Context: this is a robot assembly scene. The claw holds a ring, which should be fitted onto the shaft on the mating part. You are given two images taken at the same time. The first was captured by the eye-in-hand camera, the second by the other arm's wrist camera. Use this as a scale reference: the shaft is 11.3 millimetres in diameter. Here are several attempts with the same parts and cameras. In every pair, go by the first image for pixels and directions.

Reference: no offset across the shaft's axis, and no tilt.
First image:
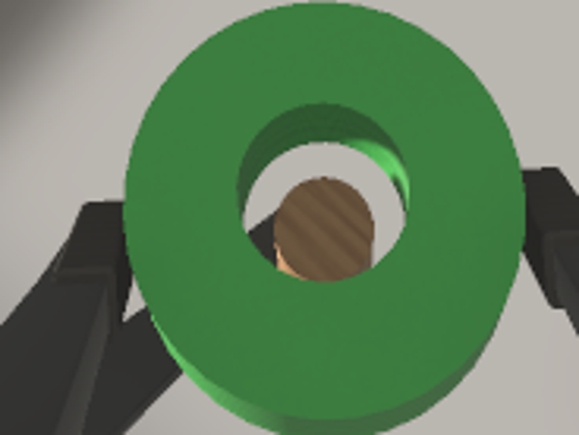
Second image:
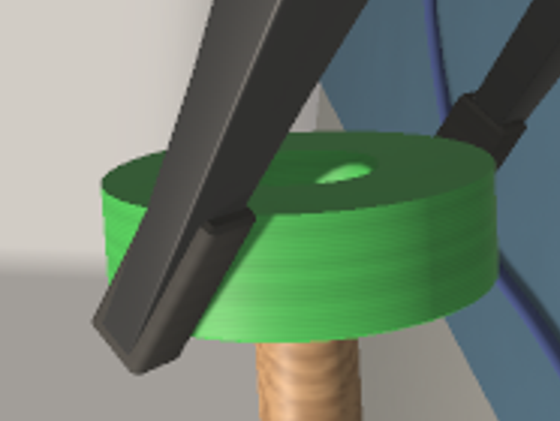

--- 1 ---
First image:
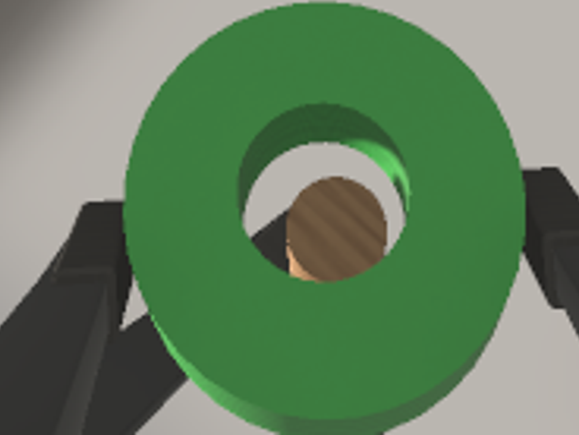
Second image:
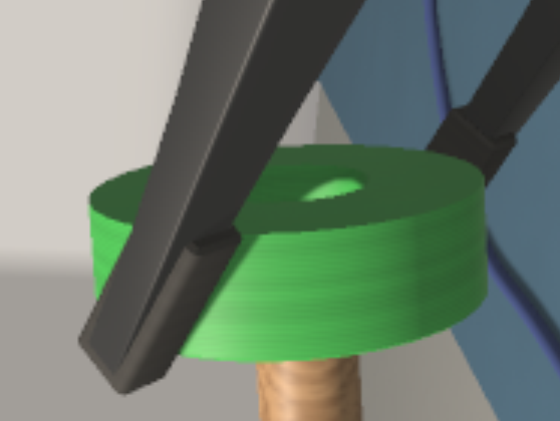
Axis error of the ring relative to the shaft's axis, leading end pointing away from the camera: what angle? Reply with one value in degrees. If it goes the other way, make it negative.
0

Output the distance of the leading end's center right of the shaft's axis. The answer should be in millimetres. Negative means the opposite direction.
-1.4

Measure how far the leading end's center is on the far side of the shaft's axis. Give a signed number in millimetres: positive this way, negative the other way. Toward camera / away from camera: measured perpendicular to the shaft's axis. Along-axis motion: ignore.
0.5
